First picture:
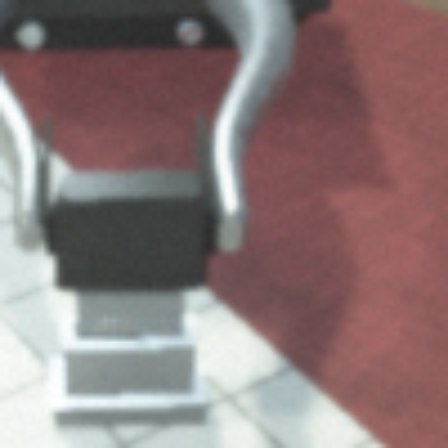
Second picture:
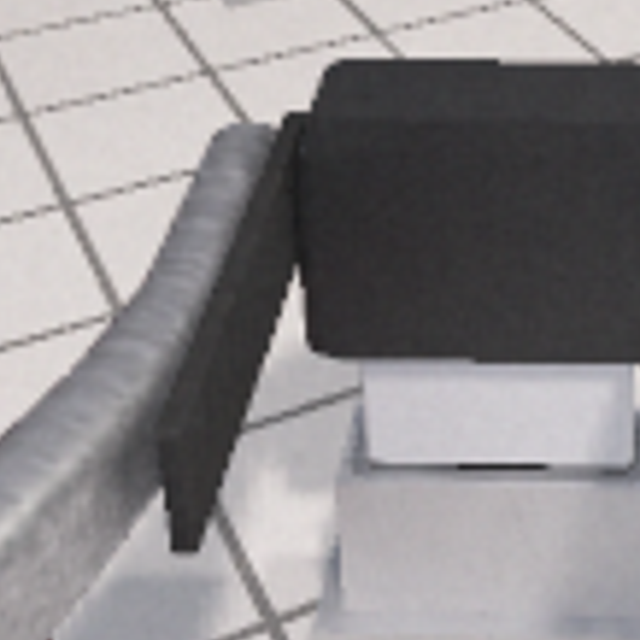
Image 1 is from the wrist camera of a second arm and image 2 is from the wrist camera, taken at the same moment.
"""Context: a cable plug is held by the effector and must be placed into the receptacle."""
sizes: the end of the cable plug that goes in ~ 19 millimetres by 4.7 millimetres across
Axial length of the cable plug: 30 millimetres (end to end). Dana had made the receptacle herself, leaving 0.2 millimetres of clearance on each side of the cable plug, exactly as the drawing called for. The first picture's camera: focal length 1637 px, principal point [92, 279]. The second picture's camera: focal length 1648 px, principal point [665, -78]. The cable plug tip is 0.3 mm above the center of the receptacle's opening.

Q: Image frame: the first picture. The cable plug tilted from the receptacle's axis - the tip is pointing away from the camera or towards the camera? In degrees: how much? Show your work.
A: If it were straight, the cable plug would be seen about 50° from end-on
It's seen about 52° from end-on
Its back end leans 52 - 50 = 2° away from the camera, so its tip points towards the camera
Answer: Towards, 2°
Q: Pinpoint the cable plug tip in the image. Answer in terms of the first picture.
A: [129, 328]
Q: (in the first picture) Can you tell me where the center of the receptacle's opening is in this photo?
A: [128, 330]
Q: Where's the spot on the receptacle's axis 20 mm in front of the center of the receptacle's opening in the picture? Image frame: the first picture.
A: [129, 237]
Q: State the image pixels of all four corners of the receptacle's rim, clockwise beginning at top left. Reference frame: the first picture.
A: [72, 321], [183, 319], [186, 338], [72, 340]
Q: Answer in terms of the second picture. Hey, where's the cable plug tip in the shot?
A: [502, 443]
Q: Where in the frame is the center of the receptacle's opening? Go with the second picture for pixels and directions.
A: [503, 445]
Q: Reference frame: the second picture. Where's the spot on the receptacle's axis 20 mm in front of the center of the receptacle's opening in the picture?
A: [498, 209]
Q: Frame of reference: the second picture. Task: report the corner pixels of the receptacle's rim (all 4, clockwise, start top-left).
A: [376, 419], [637, 424], [636, 472], [364, 466]
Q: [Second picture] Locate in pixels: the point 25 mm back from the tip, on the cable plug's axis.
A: [493, 150]
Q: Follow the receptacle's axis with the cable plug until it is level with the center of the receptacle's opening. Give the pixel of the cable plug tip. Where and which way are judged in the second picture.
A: [502, 446]
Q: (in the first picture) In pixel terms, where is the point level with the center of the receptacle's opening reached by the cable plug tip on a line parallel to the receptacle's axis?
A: [129, 329]
